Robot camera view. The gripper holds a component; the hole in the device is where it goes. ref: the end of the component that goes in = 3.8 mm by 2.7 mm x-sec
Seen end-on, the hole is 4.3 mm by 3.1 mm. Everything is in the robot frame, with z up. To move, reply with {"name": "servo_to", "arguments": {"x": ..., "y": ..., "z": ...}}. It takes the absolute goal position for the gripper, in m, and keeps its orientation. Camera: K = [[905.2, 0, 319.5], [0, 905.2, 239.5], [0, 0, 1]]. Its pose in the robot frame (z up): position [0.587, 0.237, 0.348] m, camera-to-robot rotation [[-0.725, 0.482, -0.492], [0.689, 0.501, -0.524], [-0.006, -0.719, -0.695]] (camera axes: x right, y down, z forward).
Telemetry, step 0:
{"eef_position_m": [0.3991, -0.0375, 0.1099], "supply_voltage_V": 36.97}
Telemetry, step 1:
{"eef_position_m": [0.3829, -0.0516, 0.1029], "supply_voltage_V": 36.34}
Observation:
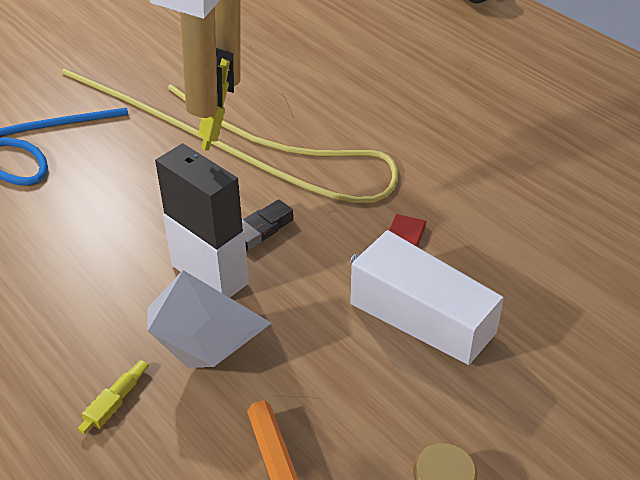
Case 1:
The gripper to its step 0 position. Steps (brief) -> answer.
Now at [0.3829, -0.0516, 0.1029]
Move by [0.0162, 0.0141, 0.0070]
x: 0.3829 + 0.0162 = 0.3991
y: -0.0516 + 0.0141 = -0.0375
z: 0.1029 + 0.0070 = 0.1099
=> {"name": "servo_to", "arguments": {"x": 0.3991, "y": -0.0375, "z": 0.1099}}
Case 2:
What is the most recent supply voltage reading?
36.34 V
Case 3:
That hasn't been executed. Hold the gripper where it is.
{"name": "servo_to", "arguments": {"x": 0.3829, "y": -0.0516, "z": 0.1029}}
